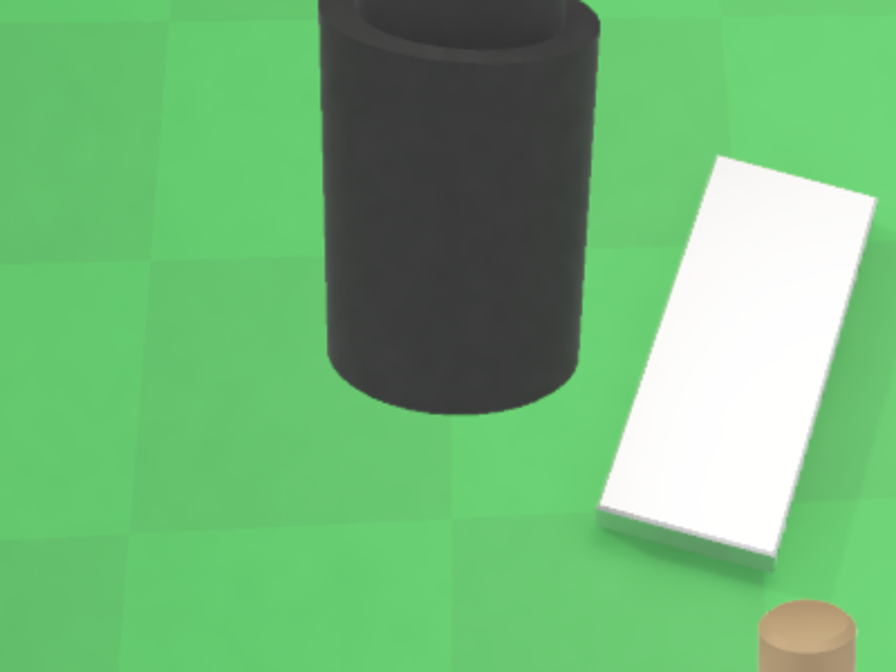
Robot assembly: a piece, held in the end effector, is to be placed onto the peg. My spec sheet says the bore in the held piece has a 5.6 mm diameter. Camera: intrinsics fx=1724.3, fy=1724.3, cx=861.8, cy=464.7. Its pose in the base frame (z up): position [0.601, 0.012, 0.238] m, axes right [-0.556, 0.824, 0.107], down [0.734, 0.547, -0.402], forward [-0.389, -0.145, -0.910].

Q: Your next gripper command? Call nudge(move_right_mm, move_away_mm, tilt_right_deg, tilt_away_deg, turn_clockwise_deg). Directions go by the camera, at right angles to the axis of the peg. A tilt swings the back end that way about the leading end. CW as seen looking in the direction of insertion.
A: nudge(20.1, -31.5, -6, 8, 0)

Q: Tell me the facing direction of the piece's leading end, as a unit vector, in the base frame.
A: [0.48, 0.26, -0.84]

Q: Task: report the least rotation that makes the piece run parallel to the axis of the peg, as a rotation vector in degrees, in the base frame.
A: [9, -4, 4]

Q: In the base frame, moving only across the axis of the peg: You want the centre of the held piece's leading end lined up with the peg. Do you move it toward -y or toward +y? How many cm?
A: +y, 3.08 cm

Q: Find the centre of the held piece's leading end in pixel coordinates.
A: x=455, y=352

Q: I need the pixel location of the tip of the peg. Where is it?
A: x=807, y=620

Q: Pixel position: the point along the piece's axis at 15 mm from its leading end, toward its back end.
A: x=459, y=144

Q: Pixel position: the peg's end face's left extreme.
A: x=766, y=622

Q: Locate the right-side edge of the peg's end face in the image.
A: x=847, y=618

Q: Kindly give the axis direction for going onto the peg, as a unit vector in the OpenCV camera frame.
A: [-0.03, 0.90, 0.43]

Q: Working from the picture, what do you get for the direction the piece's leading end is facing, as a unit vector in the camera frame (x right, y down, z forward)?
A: [-0.14, 0.83, 0.54]

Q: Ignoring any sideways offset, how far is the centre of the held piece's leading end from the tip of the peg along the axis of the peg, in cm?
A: 0.34 cm

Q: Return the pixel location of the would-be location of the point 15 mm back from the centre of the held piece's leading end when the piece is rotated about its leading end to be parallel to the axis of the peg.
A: x=437, y=132

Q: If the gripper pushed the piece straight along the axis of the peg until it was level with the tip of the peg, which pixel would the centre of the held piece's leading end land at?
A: x=458, y=399
